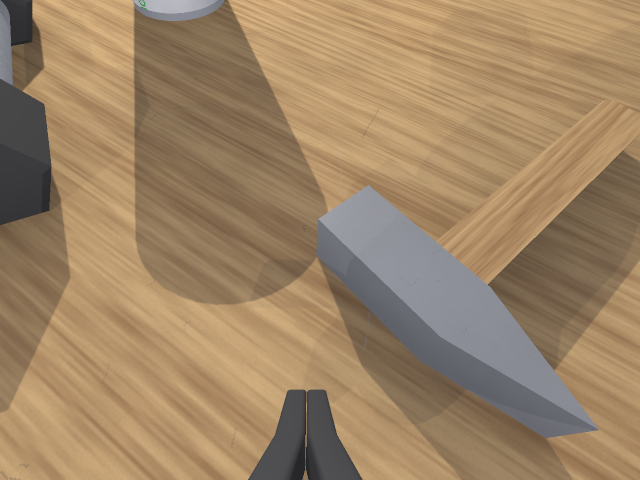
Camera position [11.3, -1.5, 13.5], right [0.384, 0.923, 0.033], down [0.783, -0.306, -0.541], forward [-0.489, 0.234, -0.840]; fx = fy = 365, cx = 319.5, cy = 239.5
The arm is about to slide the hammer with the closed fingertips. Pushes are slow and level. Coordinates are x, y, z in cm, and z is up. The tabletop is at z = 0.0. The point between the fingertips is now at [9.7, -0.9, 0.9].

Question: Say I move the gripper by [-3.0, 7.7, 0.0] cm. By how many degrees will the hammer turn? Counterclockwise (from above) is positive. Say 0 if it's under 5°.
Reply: 0
